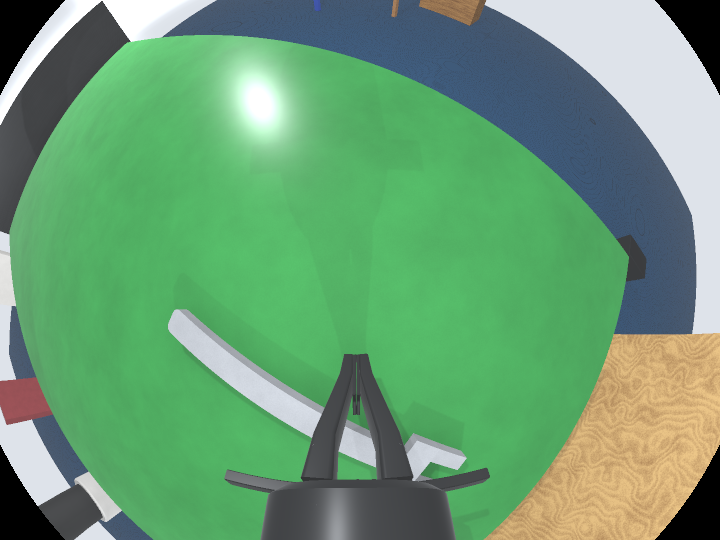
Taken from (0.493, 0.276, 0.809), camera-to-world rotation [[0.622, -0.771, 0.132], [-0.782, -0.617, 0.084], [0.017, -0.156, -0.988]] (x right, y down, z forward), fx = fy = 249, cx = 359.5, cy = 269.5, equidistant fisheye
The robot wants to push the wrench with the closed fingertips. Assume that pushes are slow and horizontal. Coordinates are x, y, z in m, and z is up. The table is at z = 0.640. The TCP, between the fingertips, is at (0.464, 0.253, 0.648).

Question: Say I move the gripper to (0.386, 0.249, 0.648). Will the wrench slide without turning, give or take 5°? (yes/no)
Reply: no

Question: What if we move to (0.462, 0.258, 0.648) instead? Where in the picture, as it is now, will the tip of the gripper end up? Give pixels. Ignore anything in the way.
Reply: (348, 363)
